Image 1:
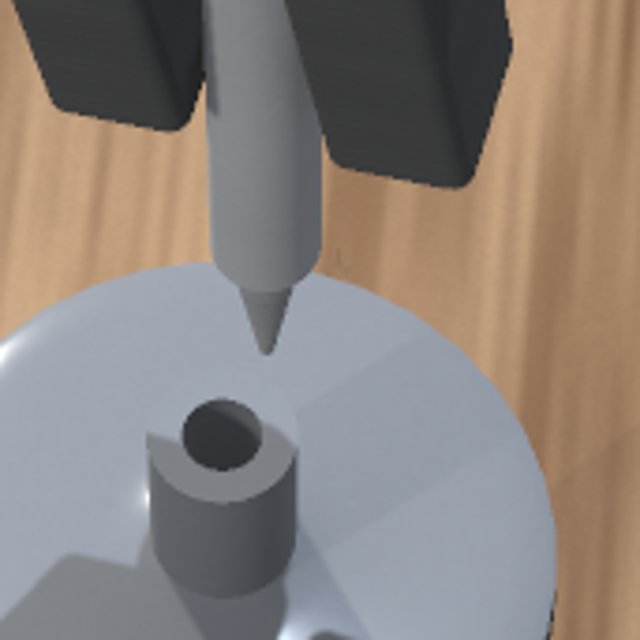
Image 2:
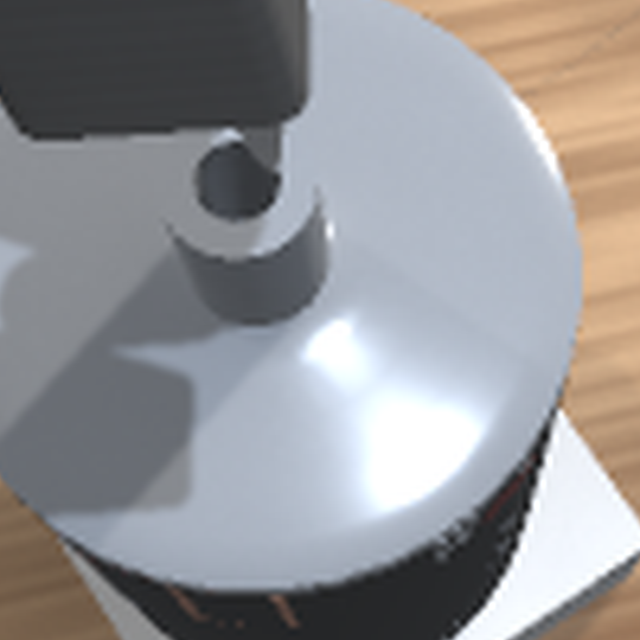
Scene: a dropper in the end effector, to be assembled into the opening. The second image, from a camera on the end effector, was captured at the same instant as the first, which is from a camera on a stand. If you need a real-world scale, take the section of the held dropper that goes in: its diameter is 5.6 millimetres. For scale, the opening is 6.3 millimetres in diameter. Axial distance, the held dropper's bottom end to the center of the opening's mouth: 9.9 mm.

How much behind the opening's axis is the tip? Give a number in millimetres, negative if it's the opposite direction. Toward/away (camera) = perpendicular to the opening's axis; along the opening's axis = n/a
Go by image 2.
-3.2
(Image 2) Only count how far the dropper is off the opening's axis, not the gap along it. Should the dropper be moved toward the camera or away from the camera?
away from the camera
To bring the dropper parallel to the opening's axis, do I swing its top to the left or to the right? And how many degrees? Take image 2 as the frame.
right, 1°
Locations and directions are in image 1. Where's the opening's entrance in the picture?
(222, 434)
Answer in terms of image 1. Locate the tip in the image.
(266, 348)
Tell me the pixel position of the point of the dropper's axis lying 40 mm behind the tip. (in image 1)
(264, 88)
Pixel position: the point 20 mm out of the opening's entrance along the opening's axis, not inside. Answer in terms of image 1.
(220, 311)
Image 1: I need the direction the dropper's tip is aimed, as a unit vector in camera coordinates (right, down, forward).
[0.06, 0.47, 0.88]
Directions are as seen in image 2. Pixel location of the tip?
(271, 164)
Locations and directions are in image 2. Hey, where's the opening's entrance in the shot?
(237, 181)
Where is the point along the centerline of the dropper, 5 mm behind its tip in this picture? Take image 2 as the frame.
(263, 135)
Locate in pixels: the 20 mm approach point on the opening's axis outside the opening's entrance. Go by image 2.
(206, 66)
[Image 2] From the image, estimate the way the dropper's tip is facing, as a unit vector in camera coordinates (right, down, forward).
[-0.06, 0.24, 0.97]
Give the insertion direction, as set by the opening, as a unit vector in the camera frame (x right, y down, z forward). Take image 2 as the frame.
[-0.08, 0.24, 0.97]
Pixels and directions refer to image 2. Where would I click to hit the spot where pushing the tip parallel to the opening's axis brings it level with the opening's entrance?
(282, 214)
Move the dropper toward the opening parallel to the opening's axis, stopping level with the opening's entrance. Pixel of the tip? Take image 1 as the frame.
(266, 408)
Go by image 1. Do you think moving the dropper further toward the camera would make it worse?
No
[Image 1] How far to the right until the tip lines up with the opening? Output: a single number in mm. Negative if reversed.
-3.5
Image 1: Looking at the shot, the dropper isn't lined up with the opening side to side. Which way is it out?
Right
